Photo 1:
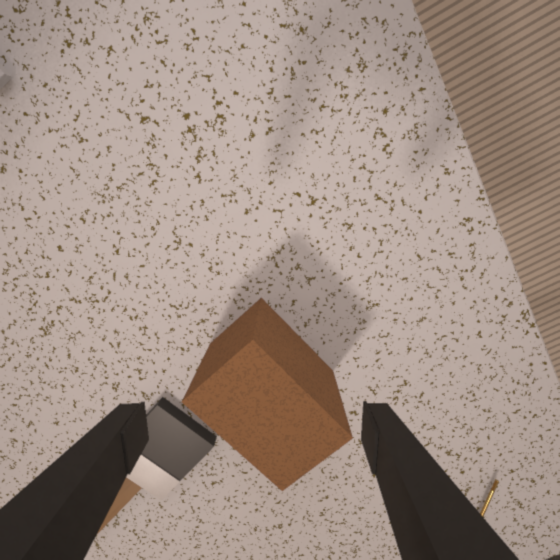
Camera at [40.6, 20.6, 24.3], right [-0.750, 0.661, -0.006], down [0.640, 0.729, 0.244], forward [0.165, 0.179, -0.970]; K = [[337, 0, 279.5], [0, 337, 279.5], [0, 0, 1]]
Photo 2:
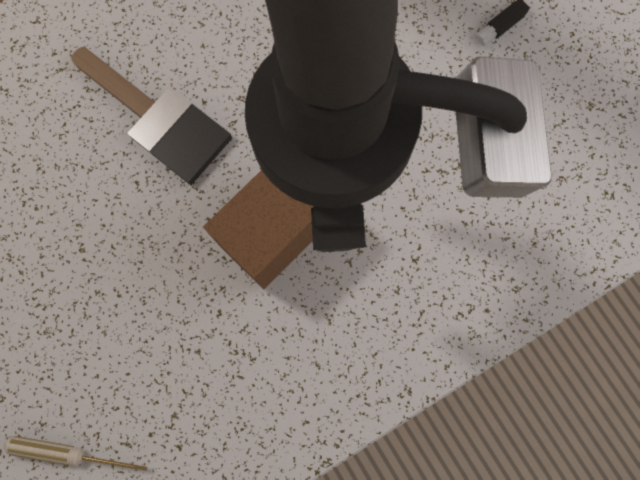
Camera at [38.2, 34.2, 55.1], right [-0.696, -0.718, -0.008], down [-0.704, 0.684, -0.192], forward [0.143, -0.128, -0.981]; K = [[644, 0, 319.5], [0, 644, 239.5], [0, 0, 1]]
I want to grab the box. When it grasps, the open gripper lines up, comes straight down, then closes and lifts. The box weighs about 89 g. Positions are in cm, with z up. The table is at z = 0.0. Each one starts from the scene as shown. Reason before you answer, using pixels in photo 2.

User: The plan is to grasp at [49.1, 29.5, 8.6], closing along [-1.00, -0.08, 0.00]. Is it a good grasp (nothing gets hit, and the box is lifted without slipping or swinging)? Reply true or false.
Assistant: Open fingertips: [230, 181] and [305, 246]
Their height above the table: 8.6 cm
Way in: clear.
Between the pads: nothing. They close 0.9 cm short of it.
Answer: false

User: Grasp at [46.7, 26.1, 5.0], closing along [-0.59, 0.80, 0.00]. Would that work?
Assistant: Open fingertips: [315, 261] and [331, 171]
Their height above the table: 5.0 cm
Way in: clear.
The fingers overlap it by 2.7 cm from their tips.
They meet a corner or a slope.
That's too steep for friction to hold.
Answer: No

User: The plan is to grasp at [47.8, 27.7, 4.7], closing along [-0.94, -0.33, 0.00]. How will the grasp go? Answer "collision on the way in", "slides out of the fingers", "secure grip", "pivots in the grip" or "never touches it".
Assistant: Open fingertips: [258, 200] and [342, 241]
Their height above the table: 4.7 cm
Way in: a finger hits the box at [248, 198].
Answer: collision on the way in

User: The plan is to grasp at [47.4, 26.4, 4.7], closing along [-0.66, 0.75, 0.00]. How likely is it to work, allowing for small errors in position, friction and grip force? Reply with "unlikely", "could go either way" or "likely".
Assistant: Open fingertips: [310, 258] and [318, 168]
Their height above the table: 4.7 cm
Way in: clear.
The fingers overlap it by 3.0 cm from their tips.
They meet a corner or a slope.
That's too steep for friction to hold.
Answer: unlikely
